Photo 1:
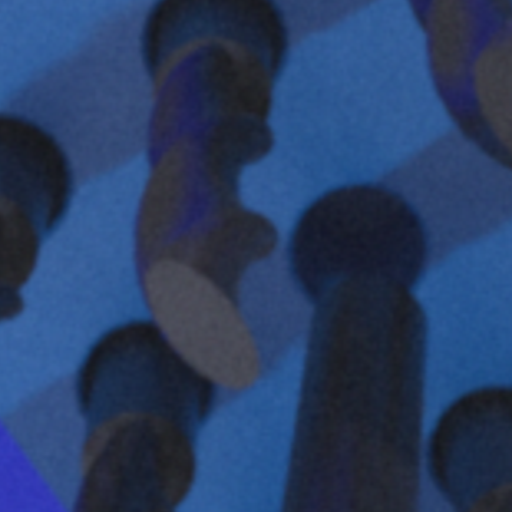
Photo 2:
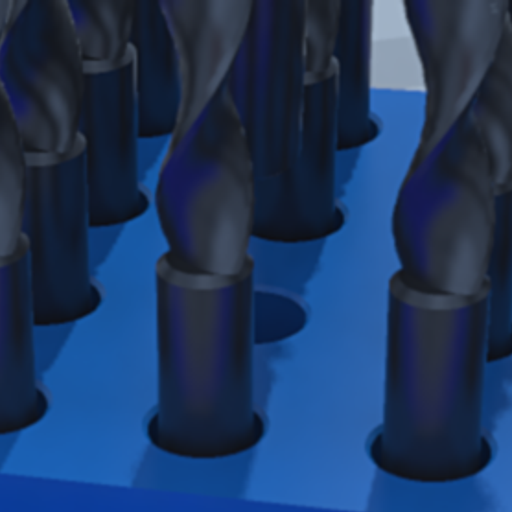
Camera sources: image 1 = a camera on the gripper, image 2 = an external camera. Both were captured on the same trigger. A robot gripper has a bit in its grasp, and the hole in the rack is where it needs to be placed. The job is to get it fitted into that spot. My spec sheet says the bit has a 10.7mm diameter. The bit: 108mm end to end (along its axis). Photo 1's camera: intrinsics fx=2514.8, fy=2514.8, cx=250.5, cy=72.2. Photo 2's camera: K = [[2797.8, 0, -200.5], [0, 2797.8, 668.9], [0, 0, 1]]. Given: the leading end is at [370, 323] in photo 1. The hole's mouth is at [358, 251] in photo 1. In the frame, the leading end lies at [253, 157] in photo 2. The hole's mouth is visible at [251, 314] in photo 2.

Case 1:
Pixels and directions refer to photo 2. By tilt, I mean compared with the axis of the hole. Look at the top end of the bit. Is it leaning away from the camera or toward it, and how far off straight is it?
Toward the camera, 9 degrees

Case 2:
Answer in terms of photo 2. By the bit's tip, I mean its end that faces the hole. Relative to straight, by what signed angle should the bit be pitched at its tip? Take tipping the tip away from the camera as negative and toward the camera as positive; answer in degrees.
+9°
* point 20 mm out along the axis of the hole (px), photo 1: [368, 319]
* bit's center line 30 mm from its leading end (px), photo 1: [351, 494]
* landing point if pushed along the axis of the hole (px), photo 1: [359, 253]
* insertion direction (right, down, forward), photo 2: [0.09, 0.80, 0.60]
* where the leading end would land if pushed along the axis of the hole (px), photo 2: [252, 314]

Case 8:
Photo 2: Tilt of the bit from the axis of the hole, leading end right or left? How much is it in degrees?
left, 1°
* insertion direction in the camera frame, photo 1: [0.00, -0.24, 0.97]
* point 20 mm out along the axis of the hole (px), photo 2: [252, 163]
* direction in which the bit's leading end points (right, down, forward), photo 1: [0.09, -0.36, 0.93]
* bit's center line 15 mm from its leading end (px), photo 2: [257, 48]
